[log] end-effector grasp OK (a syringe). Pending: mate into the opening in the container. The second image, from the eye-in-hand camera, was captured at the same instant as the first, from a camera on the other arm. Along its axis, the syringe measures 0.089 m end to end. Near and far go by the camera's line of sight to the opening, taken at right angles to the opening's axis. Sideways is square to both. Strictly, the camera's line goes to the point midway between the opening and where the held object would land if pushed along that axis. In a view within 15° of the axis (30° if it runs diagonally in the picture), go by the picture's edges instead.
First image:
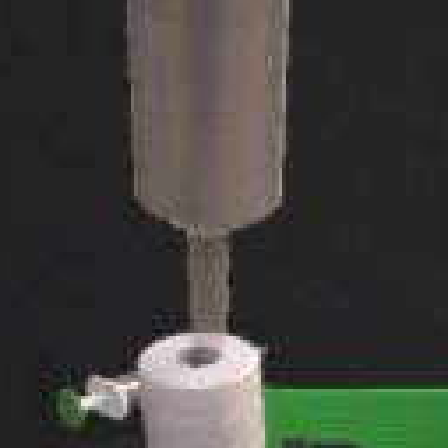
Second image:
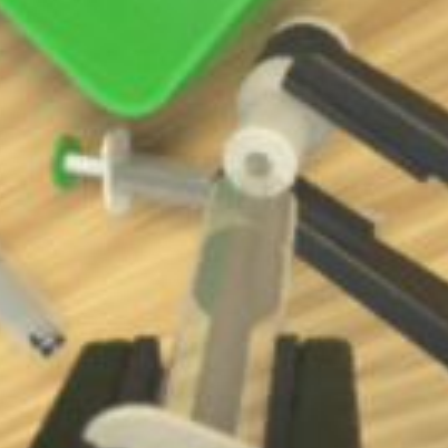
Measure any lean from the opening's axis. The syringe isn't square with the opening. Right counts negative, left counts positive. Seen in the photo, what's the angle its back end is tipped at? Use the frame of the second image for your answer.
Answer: -7°
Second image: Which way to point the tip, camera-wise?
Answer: Toward the camera.
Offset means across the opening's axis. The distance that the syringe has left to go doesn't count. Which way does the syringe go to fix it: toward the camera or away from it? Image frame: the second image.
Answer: Away from the camera, 1.0 mm.
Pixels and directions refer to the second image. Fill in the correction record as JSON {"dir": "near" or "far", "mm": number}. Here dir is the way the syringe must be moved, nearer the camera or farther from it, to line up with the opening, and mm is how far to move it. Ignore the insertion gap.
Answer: {"dir": "far", "mm": 1.0}
